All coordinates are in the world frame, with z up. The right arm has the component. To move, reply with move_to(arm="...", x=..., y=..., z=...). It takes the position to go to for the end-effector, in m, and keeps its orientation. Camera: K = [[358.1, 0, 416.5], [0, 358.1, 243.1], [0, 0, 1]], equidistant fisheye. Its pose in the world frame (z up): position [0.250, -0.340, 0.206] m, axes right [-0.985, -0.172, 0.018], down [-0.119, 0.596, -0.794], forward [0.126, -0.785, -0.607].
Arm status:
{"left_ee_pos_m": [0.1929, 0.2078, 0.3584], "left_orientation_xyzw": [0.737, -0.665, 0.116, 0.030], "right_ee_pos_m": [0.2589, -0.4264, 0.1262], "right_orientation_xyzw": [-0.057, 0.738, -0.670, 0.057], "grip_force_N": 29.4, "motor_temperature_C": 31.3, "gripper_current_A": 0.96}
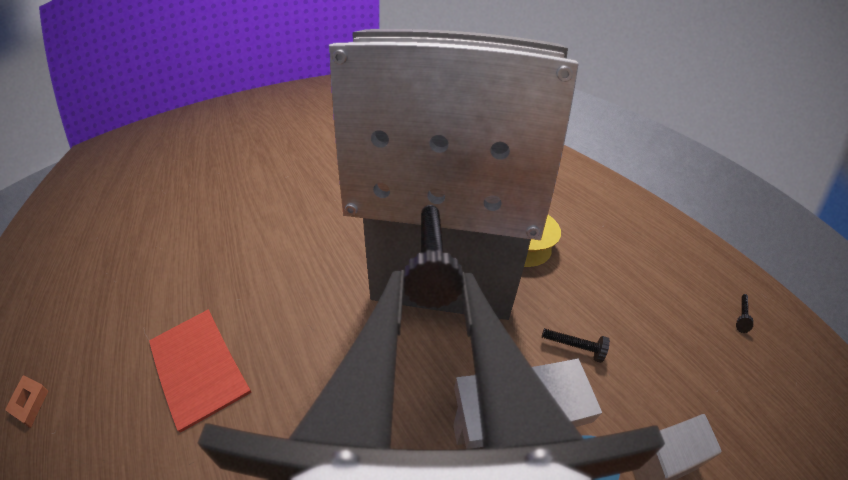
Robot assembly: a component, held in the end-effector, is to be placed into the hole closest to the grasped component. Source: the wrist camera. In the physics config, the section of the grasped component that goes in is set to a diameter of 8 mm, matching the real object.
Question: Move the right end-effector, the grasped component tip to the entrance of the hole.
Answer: move_to(arm="right", x=0.2588, y=-0.4464, z=0.1230)
